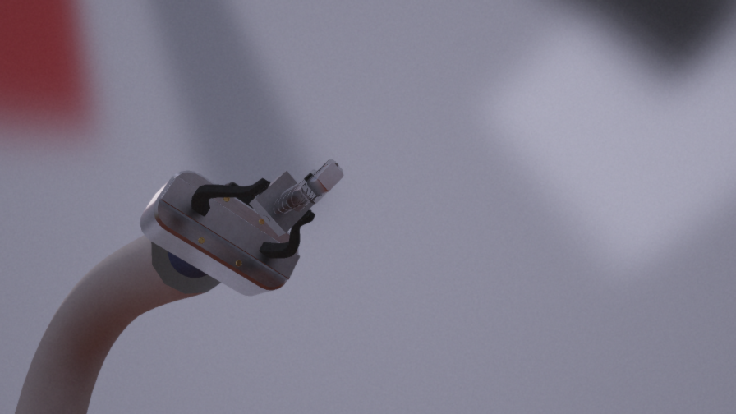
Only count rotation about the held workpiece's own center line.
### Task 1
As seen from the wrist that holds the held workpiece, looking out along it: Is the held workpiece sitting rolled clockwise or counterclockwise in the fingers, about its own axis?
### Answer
counterclockwise
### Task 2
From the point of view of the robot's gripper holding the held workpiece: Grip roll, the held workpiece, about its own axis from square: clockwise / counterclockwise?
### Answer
counterclockwise
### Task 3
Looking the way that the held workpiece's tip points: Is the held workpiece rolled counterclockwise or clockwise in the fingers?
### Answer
counterclockwise
